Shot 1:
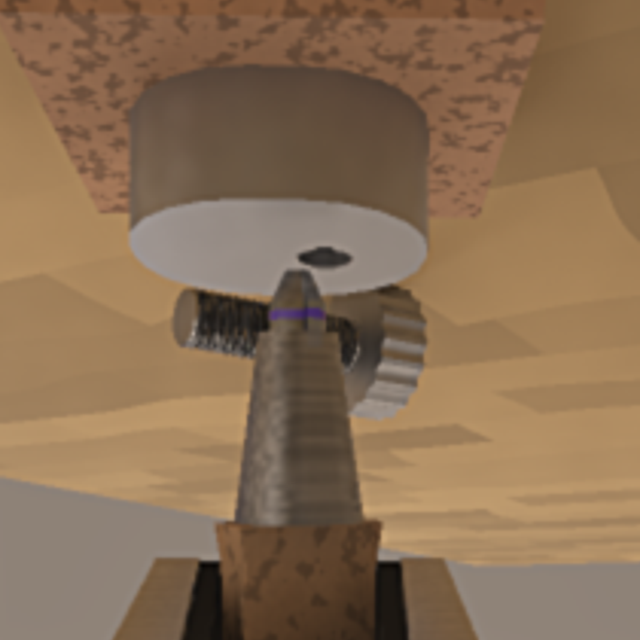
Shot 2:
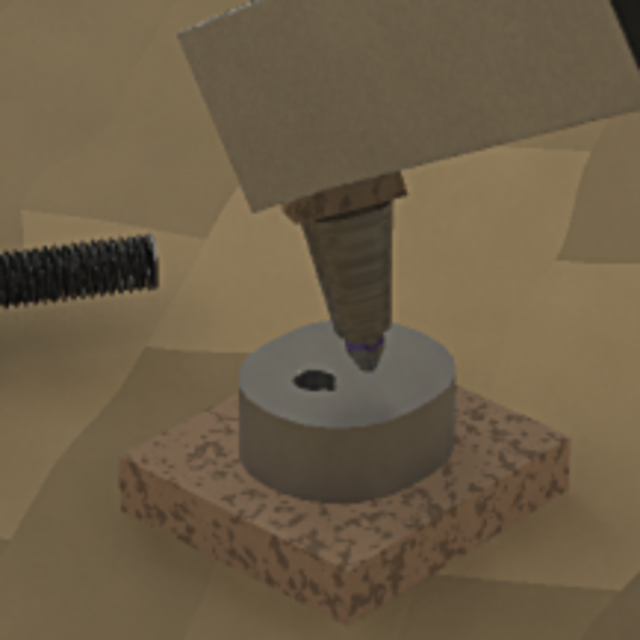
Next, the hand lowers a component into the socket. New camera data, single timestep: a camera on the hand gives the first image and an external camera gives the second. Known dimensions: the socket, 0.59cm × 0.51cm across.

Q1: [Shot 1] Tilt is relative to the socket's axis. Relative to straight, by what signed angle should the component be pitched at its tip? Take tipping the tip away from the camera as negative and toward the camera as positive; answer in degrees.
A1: -10.2°

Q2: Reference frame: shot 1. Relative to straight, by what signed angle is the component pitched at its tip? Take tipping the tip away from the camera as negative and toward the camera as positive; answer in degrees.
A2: +10.2°

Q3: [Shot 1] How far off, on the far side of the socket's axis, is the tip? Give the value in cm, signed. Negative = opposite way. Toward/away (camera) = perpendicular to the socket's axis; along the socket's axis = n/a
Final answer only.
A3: -0.7

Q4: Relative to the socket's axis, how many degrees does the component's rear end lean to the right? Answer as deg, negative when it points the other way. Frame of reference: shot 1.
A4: +1.0

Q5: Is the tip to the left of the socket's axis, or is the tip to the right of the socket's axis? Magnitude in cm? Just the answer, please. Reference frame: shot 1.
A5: 0.2 cm left

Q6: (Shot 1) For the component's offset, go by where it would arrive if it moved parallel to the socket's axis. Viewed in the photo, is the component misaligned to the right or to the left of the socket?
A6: Left

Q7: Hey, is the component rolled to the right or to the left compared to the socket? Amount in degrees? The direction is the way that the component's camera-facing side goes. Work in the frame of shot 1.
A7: 28.4° right

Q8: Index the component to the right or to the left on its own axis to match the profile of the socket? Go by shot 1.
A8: left
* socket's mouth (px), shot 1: (324, 259)
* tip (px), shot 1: (297, 271)
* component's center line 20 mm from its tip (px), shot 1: (299, 506)
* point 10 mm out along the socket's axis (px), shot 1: (323, 369)
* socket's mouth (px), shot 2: (314, 379)
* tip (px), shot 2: (368, 367)
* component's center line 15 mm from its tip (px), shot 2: (351, 252)
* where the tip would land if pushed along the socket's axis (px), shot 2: (368, 391)
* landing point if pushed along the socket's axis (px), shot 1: (297, 231)

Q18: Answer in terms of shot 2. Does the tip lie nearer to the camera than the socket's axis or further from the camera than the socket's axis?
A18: nearer

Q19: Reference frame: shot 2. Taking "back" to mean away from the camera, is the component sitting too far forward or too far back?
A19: too far forward

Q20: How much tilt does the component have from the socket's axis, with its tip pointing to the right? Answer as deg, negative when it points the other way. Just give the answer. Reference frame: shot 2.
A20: +7.9

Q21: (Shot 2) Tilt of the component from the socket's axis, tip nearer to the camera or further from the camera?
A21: nearer
